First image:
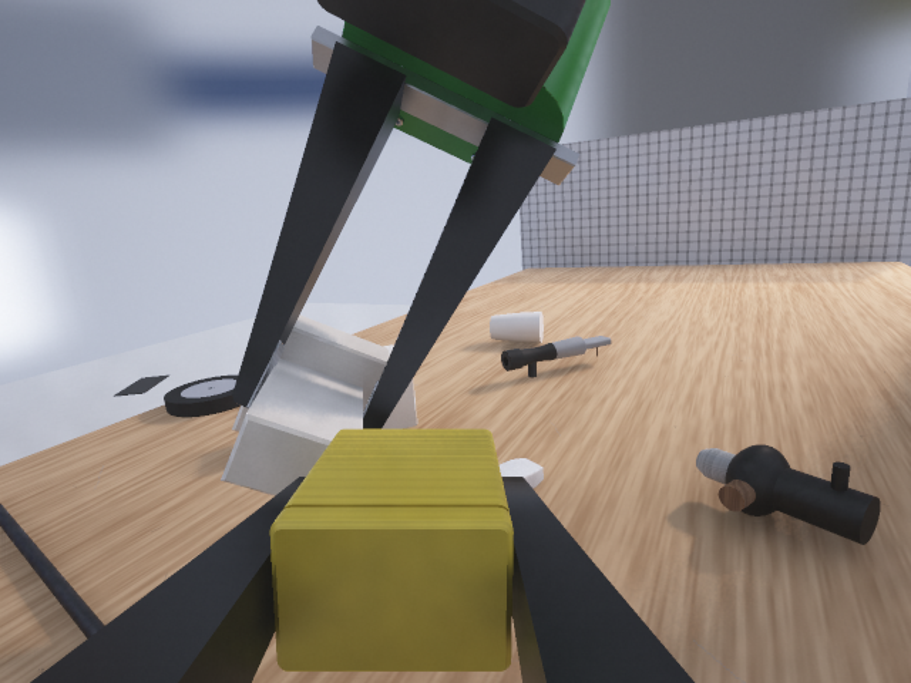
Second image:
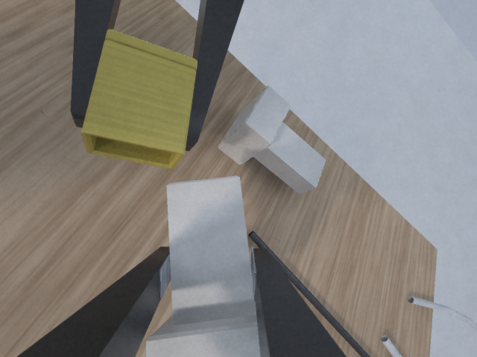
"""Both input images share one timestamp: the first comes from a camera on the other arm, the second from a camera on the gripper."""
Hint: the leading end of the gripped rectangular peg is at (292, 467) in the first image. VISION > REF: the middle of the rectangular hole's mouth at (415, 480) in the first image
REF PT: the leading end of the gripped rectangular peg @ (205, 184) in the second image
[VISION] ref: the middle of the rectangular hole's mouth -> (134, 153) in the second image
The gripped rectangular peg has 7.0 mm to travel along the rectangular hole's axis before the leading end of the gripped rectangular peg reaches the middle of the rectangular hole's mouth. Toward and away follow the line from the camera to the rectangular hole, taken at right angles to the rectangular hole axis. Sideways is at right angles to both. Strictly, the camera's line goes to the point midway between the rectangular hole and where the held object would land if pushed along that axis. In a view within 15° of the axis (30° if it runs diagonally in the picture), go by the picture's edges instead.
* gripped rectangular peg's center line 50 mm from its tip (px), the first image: (312, 396)
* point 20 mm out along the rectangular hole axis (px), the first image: (421, 448)
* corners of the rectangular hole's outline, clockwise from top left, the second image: (89, 135), (177, 154), (168, 167), (93, 152)
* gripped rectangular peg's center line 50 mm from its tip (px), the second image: (217, 317)
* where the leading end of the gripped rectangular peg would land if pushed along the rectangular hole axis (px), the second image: (207, 168)
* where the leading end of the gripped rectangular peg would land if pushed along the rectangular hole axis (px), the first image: (282, 479)
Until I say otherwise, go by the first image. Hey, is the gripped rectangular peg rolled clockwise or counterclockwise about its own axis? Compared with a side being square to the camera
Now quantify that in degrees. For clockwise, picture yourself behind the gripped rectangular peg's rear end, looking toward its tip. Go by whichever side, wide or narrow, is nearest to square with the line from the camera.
counterclockwise, 6°
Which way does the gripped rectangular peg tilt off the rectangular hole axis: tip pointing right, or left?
right
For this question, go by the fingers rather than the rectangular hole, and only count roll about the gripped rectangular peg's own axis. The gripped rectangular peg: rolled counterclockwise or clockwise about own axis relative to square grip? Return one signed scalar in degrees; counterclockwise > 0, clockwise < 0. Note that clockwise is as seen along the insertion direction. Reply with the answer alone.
0
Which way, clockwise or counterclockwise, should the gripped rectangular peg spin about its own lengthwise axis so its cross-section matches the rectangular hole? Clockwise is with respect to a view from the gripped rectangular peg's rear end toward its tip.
clockwise
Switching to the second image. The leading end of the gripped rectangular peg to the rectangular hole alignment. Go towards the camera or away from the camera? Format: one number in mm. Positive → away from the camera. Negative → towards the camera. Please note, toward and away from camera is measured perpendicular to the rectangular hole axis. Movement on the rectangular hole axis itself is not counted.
-4.1
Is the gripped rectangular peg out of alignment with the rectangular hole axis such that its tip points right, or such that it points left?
left
